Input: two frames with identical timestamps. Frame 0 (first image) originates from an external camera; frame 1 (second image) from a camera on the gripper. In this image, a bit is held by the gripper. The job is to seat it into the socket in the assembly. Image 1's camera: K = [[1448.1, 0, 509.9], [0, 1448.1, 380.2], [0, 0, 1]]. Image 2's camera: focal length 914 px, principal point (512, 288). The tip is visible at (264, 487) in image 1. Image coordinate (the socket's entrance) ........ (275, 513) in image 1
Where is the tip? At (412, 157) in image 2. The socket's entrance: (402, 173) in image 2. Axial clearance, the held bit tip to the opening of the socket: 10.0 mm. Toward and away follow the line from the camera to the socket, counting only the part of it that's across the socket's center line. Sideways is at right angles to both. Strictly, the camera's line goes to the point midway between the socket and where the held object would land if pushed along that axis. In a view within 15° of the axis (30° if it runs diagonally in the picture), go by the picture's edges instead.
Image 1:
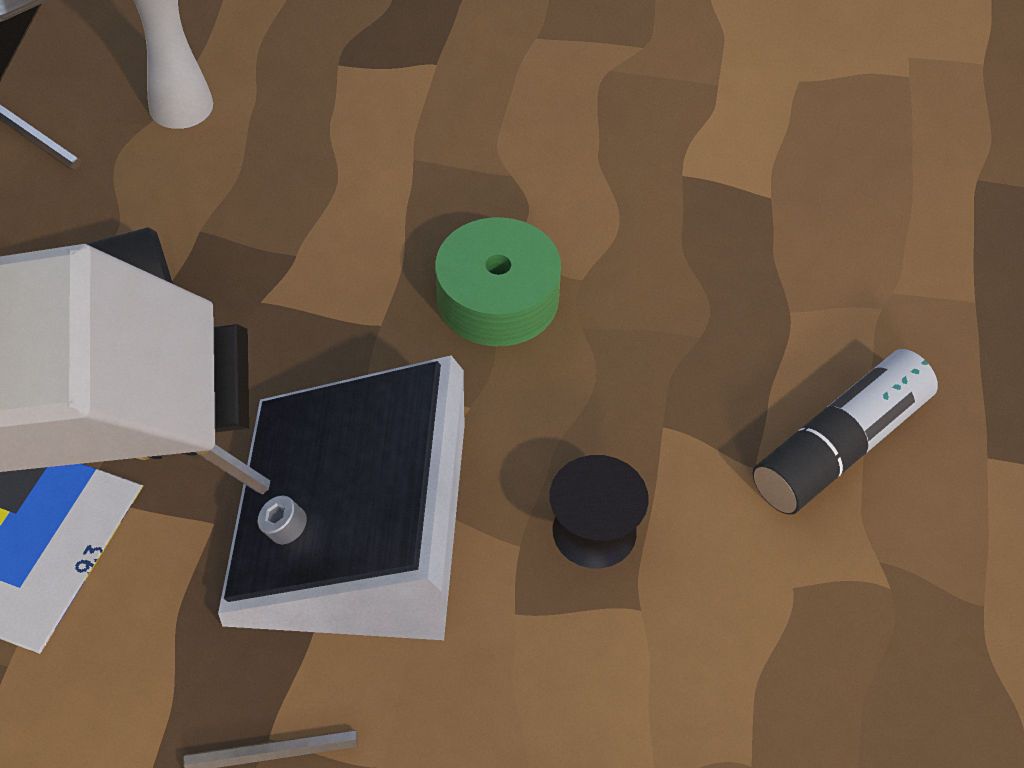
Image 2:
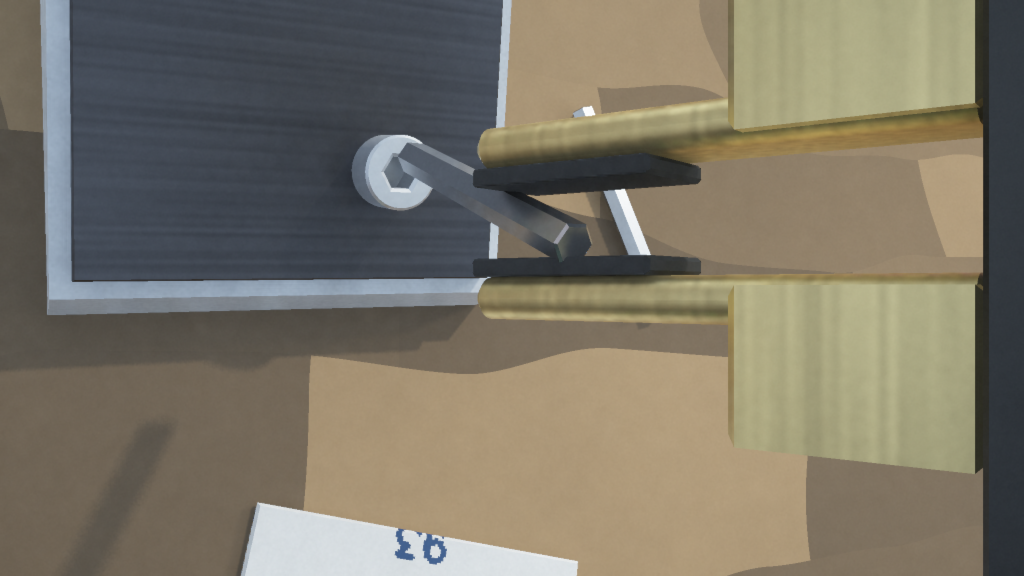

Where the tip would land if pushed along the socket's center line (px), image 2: (388, 155)
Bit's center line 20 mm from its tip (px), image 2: (469, 187)

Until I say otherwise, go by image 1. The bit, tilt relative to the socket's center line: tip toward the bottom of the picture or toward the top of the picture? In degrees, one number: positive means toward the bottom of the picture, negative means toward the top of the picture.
-7.0

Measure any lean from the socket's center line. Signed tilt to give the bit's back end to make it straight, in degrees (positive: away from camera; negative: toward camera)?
-7.2°
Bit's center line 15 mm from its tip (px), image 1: (226, 461)
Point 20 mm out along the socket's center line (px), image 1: (234, 478)

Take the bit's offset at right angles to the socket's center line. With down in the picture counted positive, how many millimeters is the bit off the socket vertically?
-3.5 mm

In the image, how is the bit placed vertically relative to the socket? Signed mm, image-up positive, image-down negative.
+3.5 mm
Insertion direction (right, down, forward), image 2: [-0.47, -0.15, 0.87]
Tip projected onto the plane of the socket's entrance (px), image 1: (284, 504)

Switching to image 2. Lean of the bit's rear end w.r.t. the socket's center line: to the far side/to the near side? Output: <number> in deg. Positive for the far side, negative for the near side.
0.6
